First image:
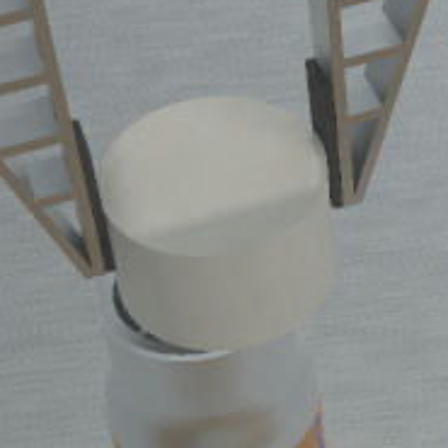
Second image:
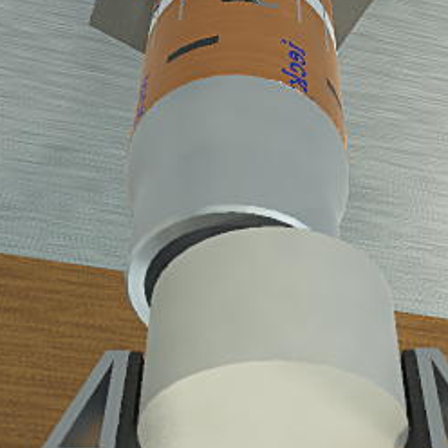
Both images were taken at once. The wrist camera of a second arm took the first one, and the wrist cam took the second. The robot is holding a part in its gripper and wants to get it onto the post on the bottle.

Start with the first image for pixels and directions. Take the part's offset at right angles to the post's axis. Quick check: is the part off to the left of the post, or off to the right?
It's off to the right.
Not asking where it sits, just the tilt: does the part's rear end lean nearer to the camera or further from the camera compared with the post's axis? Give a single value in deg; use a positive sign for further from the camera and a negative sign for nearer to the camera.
-3
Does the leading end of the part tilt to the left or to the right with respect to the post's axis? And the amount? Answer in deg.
0 deg
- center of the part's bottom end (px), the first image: (226, 268)
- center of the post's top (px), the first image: (193, 285)
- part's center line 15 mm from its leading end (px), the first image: (218, 218)
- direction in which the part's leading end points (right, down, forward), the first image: [0.05, 0.69, 0.73]
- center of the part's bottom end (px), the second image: (272, 312)
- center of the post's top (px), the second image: (234, 293)
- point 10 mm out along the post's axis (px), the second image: (233, 333)
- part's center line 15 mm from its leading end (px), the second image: (272, 377)
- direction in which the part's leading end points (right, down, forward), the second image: [-0.01, -0.81, 0.58]
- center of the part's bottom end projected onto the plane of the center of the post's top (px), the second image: (271, 299)
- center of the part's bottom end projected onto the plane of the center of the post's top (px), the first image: (227, 280)
